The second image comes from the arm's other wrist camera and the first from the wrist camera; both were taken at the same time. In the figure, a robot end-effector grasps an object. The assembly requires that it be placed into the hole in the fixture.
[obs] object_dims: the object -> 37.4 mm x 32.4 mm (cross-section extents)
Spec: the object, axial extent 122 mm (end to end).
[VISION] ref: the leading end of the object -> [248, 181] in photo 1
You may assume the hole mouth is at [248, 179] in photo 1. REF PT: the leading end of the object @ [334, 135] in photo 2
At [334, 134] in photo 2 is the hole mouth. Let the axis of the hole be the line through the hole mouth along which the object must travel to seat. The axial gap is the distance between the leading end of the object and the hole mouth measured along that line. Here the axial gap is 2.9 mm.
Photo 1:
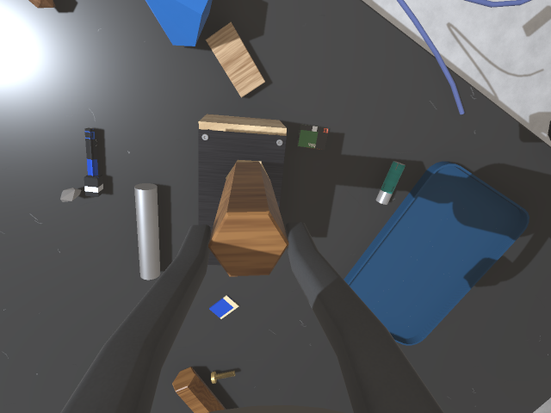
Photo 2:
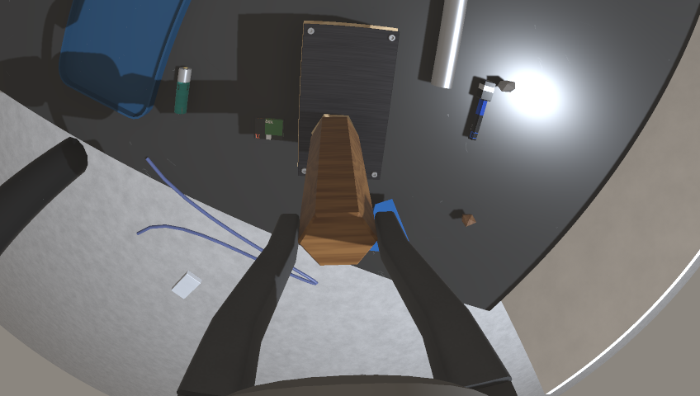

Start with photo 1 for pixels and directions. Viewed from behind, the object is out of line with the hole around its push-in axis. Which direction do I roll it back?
Clockwise
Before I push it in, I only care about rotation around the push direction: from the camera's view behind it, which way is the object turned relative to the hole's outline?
Counterclockwise
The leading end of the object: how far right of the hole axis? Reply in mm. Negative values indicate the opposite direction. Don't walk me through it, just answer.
0
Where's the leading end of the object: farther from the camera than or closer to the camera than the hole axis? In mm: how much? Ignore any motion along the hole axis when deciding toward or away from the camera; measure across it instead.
0 mm
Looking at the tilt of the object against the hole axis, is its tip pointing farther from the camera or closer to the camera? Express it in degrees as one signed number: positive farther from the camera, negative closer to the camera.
3.7
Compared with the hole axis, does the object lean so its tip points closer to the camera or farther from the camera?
Farther
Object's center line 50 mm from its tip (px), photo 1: [248, 198]
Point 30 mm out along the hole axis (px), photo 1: [248, 191]
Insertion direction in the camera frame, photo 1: [-0.09, -0.38, 0.92]
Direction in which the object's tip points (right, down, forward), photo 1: [-0.08, -0.32, 0.94]
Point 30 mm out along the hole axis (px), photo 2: [334, 148]
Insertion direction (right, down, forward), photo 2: [-0.08, -0.50, 0.86]
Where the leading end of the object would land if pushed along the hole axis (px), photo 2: [334, 134]
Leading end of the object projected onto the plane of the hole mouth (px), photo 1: [248, 179]
